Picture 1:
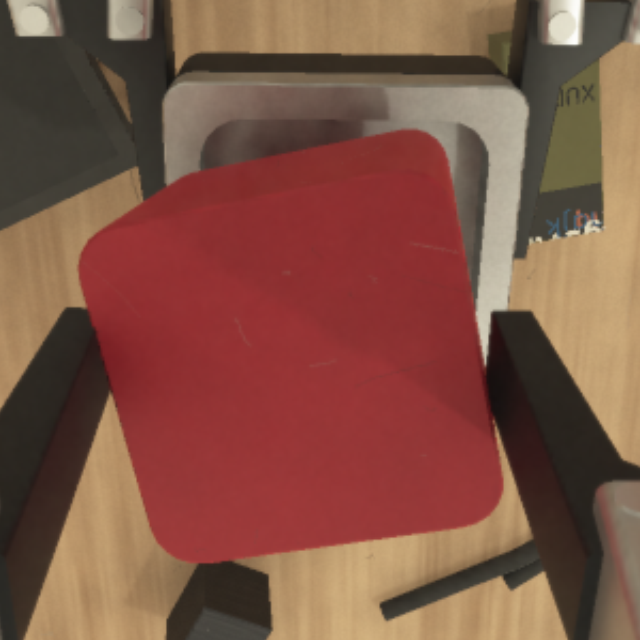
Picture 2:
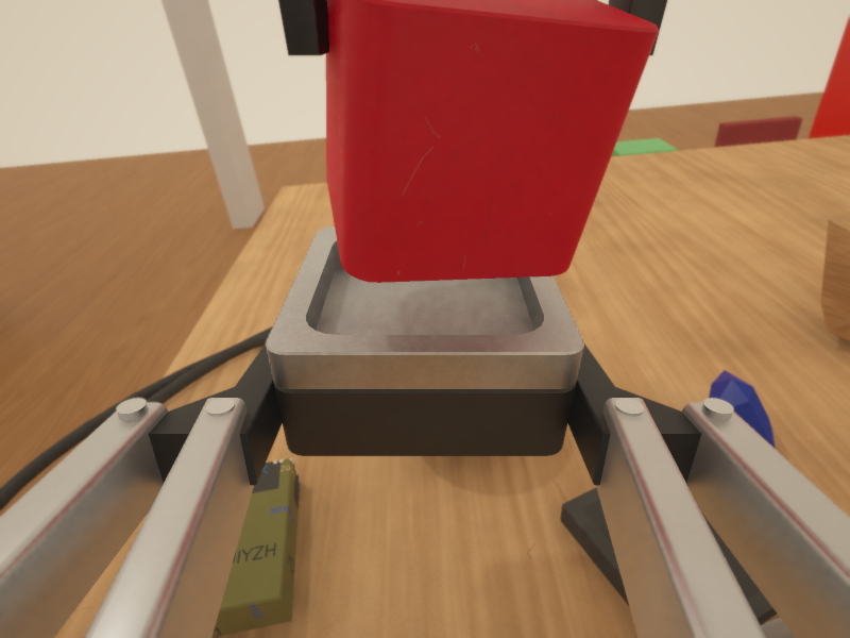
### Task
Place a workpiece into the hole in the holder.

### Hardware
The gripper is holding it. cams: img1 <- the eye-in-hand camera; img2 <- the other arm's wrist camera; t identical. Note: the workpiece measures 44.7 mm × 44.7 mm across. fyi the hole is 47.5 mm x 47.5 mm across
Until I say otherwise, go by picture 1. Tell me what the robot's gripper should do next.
Tilt the workpiece's back end 6° right and 9° farther from the camera, pivoting on its leading end. Turn it 13° clockwise, as seen from its back end. Move the workpiece 3.0 mm right. Then push it straight in.

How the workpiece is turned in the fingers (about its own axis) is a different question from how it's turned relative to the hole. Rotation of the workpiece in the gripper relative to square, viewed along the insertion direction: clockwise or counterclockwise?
Counterclockwise

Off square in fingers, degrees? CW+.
-13°
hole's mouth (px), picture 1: [342, 257]
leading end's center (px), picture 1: [326, 290]
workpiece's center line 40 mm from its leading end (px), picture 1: [294, 377]
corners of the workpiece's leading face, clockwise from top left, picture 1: [157, 179], [441, 121], [490, 397], [224, 440]
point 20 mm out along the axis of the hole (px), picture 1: [347, 305]
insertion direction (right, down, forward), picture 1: [-0.02, -0.42, 0.91]
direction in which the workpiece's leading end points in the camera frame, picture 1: [0.10, -0.29, 0.95]
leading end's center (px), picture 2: [439, 217]
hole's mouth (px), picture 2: [425, 275]
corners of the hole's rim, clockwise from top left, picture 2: [336, 234], [513, 234], [551, 334], [298, 334]
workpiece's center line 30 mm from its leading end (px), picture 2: [463, 65]
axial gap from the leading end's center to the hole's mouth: 13.8 mm
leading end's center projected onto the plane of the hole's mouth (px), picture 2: [438, 275]
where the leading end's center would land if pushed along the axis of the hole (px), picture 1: [324, 258]

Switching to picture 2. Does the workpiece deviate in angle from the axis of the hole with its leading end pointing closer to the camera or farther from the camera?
farther

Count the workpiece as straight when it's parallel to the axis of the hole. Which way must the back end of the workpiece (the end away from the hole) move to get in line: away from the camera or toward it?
Away from the camera
